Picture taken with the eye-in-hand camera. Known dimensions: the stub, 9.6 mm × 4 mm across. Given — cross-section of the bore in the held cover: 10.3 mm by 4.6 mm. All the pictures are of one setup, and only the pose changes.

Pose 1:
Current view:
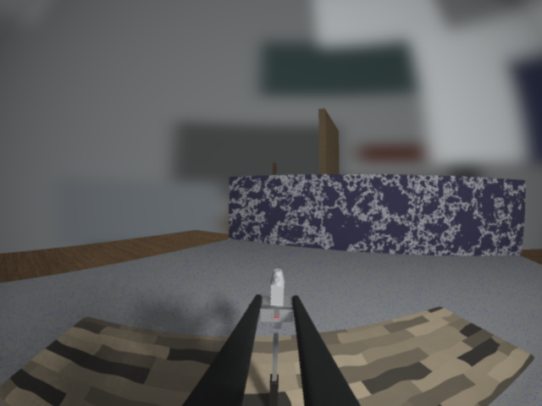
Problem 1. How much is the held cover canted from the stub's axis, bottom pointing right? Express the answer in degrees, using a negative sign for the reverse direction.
0.0
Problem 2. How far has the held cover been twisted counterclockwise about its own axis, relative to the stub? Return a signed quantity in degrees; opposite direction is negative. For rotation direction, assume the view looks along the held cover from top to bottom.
0.0
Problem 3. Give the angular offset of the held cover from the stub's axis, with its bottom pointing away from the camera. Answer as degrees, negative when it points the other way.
0.1
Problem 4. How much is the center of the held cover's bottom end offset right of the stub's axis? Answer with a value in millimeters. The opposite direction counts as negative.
0
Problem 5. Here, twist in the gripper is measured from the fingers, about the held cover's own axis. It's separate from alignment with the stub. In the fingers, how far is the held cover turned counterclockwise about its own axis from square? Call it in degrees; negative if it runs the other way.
0.0
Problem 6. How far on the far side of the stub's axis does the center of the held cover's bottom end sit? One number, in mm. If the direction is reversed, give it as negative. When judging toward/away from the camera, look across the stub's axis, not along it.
0
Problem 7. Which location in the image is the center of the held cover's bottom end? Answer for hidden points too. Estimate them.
(276, 324)

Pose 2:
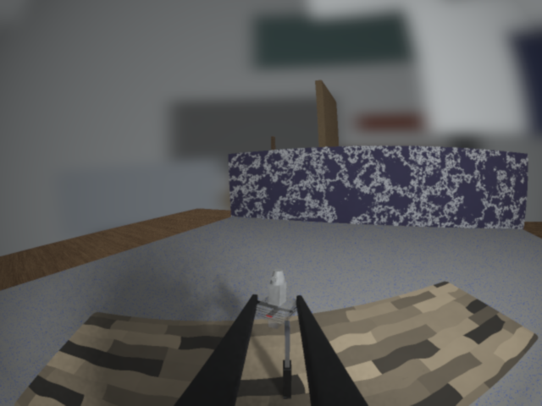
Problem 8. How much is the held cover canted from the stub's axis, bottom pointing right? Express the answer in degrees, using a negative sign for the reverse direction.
-2.9
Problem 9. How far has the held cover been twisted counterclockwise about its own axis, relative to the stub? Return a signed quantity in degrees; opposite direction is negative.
-25.7
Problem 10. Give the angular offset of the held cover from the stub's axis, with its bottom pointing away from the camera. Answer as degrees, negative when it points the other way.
-6.8
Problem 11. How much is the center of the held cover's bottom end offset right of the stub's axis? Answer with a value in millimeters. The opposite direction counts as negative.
-8
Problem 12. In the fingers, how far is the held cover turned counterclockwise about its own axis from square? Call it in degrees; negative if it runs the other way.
-25.7
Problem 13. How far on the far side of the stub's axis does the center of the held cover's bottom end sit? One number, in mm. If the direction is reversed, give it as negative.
-3
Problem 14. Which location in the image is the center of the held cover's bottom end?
(276, 324)

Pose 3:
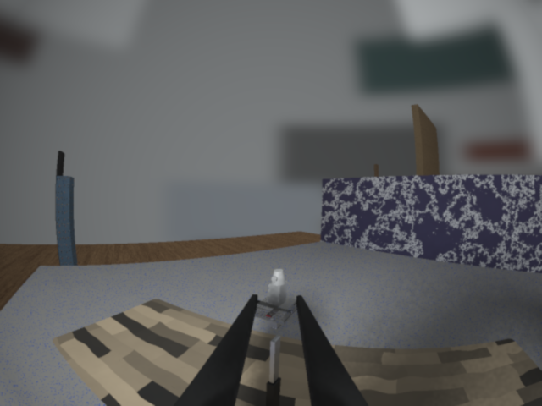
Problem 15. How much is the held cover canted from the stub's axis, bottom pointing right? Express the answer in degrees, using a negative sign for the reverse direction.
-0.3
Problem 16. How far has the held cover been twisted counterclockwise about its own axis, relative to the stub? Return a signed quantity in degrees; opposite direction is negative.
0.0
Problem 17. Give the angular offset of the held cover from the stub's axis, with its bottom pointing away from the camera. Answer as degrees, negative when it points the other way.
0.2
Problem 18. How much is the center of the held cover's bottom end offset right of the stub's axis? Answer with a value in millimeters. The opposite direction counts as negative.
0
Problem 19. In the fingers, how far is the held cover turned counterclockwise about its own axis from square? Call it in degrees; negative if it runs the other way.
-26.7
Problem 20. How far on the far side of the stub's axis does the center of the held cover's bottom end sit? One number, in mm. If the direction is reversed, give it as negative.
0
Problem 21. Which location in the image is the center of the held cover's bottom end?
(276, 323)

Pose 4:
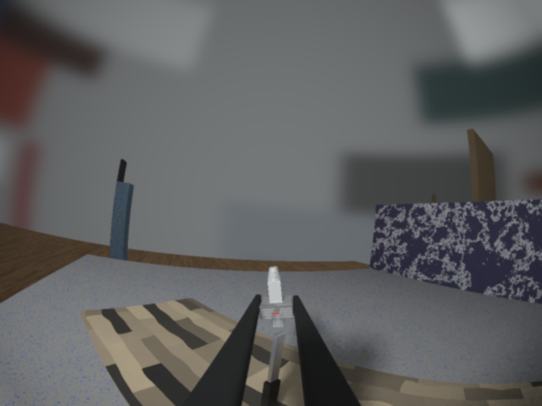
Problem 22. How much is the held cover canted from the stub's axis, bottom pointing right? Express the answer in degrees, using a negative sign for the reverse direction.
11.8
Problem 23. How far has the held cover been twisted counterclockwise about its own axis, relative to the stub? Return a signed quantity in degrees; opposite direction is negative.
38.7
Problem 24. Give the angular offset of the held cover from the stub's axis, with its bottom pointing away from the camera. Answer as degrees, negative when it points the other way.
-3.6
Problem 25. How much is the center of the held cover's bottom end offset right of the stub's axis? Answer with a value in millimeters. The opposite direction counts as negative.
-2
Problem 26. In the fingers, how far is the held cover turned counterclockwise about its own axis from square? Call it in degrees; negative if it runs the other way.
-2.8
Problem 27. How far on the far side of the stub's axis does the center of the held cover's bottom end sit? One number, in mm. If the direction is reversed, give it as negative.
-1
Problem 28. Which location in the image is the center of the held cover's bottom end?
(278, 324)
